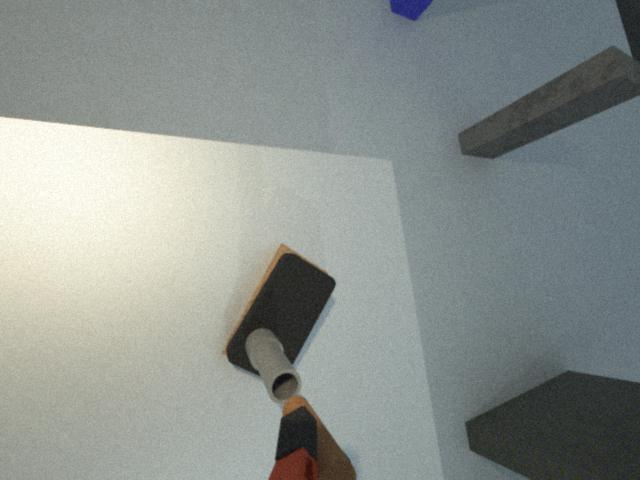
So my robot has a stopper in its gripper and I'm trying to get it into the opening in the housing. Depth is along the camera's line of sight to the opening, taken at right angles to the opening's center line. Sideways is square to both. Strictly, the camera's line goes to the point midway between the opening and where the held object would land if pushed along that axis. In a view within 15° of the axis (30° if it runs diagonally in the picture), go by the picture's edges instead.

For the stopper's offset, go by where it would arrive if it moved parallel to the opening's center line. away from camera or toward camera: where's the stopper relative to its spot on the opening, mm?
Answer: away from camera, 2.8 mm
